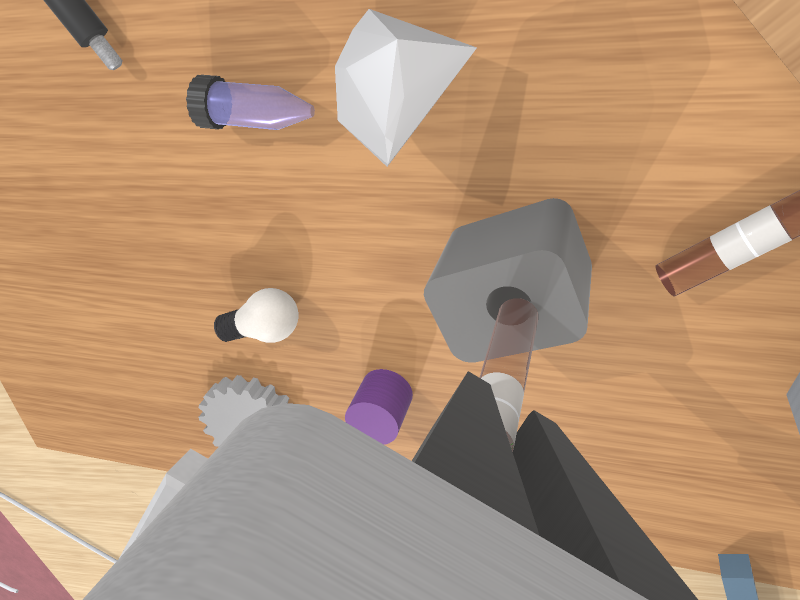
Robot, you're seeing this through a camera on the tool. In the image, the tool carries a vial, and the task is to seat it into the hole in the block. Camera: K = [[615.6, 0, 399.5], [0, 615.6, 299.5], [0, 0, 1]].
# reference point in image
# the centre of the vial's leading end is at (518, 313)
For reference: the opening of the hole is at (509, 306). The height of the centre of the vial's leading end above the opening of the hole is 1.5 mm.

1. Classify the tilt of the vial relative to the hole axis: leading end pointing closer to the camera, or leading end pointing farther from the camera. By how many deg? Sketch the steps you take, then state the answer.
If it were straight, the vial would be seen about 34° from end-on
It's seen about 34° from end-on
Its back end leans 34 - 34 = 0°
So: 0°
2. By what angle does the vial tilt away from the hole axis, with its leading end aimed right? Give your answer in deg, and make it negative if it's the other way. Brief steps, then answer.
Leading end at (518, 313)
30 mm back along its center line: (503, 378)
If it were straight, that would be at (503, 378)
The difference has a component of 0.0 px left
At about 4.05 px/mm, that's 0.0 / 4.05 = 0.0 mm
Its back end leans asin(0.0 / 30) = 0° that way
So: 0
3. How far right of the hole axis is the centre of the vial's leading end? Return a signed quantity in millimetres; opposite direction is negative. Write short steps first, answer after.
Leading end at (518, 313), hole at (509, 306)
Gap along the axis ≈ 1.5 mm
Pushed straight in, it lands at (519, 310)
Its miss has a component of 11.2 px right
Scale that way ≈ 3.47 px/mm
Offset = 11.2 / 3.47 = 3.2 mm
So: 3.2
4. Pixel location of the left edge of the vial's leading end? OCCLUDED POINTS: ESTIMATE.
(501, 309)
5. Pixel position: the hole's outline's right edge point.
(532, 312)
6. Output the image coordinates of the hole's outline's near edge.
(513, 287)
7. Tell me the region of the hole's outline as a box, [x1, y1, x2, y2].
[486, 286, 532, 325]
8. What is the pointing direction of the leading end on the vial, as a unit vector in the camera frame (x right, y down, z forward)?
[0.29, -0.53, 0.80]
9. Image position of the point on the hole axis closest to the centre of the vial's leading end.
(508, 309)
